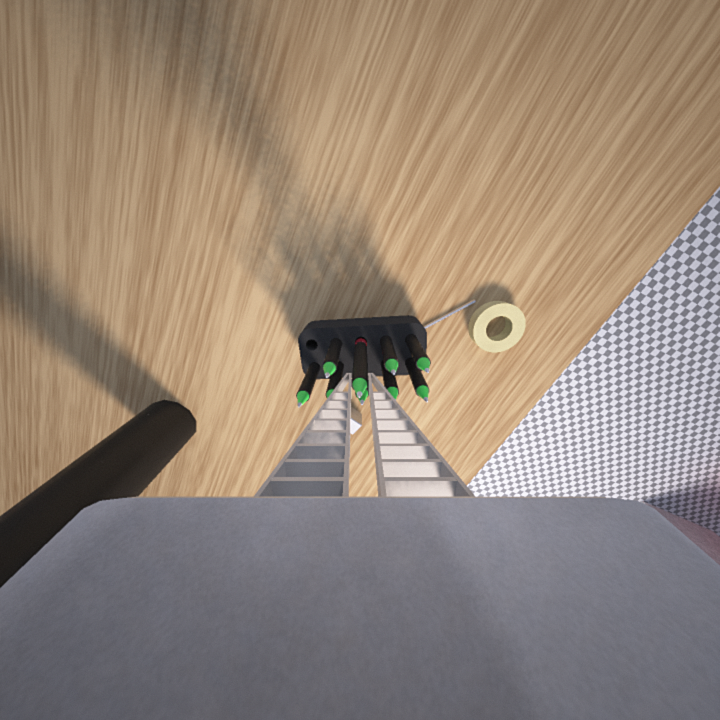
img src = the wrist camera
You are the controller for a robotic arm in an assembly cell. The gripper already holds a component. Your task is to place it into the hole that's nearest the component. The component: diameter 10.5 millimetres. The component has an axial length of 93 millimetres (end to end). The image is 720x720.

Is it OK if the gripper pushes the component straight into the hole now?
Yes. It's lined up and straight, so slide it straight in.

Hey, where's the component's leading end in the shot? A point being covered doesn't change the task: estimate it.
(360,343)

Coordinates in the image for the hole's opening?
(360,342)

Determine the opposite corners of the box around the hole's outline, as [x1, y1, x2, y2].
[354, 336, 366, 348]

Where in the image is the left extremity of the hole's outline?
(354,342)

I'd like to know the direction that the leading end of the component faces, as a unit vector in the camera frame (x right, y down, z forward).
[0.03, -0.37, 0.93]

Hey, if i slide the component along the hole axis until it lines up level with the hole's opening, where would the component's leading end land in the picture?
(360,342)

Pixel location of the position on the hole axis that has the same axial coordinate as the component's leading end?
(360,344)
